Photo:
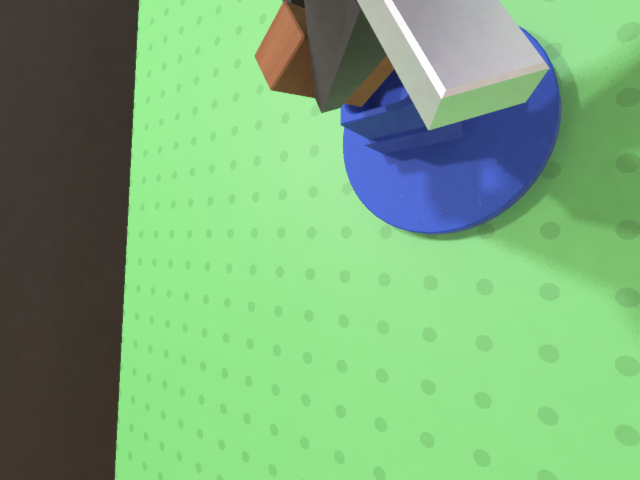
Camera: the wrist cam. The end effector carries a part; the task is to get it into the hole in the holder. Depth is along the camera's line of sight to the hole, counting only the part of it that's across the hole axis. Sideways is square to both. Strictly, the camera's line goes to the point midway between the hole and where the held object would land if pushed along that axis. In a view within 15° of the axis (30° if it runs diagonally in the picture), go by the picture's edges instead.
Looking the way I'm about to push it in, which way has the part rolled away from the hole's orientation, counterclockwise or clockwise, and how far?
Counterclockwise, 27°.
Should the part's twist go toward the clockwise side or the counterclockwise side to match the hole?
clockwise
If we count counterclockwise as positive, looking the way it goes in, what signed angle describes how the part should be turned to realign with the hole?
-27°
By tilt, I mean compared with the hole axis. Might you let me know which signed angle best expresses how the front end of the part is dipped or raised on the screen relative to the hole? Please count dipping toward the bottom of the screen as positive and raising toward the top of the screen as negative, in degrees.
-14°
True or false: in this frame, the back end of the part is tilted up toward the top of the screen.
False
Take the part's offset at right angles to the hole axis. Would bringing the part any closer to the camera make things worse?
Yes
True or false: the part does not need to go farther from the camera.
False
